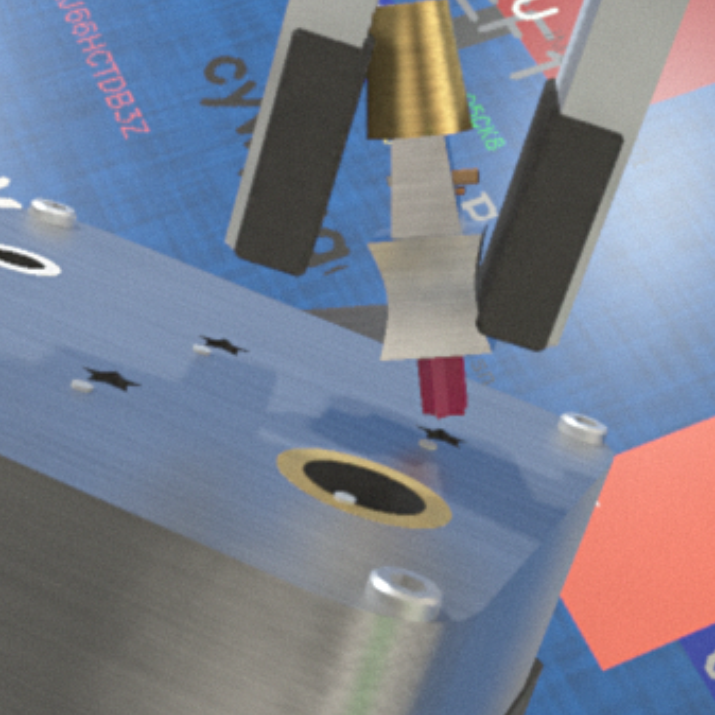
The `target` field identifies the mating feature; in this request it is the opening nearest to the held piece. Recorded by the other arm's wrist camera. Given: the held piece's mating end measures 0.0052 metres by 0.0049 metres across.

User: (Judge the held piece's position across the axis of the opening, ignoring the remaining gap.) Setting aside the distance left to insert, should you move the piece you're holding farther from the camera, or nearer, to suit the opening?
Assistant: Farther
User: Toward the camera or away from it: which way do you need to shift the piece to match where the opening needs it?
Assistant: Away
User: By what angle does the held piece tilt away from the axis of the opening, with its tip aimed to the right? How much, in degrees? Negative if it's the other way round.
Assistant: 24.4
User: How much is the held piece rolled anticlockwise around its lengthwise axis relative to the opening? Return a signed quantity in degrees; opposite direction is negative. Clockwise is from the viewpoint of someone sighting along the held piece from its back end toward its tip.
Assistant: 9.7
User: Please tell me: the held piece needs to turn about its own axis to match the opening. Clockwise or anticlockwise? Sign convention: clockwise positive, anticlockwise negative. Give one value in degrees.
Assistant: 9.7
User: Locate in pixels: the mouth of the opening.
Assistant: (442, 436)
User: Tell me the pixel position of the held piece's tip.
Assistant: (447, 413)
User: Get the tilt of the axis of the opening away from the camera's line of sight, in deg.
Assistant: 75.1°
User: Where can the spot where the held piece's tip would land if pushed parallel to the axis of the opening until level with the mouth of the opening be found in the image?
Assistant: (437, 440)
